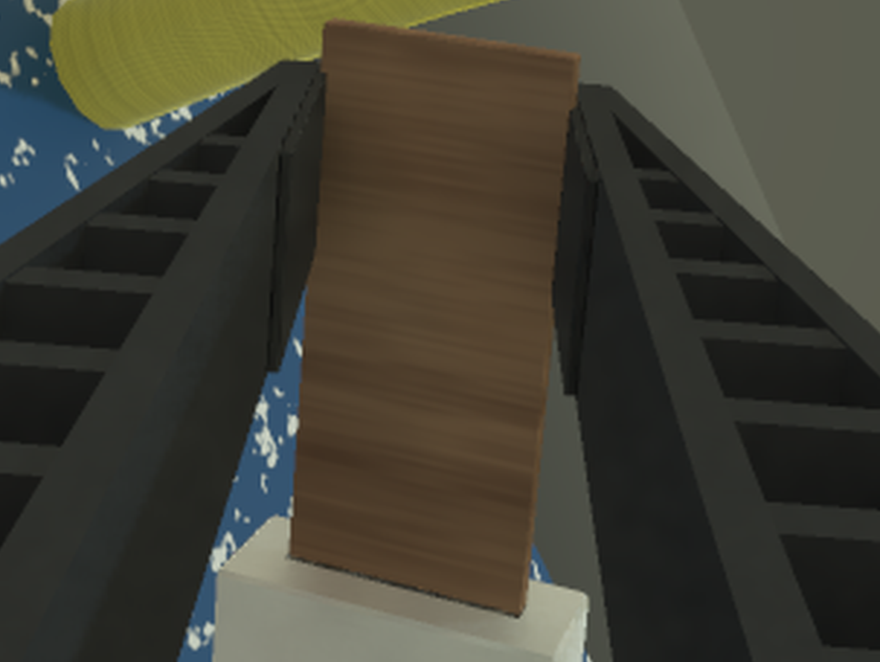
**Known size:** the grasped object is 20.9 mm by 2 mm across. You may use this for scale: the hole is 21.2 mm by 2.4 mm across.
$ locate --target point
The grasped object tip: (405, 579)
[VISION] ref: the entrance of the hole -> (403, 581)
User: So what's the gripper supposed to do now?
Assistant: It's lined up and straight, so slide it straight in.
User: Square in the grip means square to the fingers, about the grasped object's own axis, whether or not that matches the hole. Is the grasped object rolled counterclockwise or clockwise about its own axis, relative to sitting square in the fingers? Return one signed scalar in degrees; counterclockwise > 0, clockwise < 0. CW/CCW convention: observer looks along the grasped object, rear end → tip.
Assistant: -18
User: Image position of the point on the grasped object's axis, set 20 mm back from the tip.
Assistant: (423, 358)
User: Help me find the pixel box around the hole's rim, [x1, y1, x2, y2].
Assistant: [284, 545, 527, 618]
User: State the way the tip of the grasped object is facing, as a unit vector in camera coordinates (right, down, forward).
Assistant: [-0.08, 0.98, 0.20]
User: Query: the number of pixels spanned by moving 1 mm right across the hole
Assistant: 11.8
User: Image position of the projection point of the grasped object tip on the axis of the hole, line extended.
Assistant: (403, 579)
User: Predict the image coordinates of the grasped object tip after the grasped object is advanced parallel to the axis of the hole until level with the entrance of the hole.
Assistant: (405, 581)
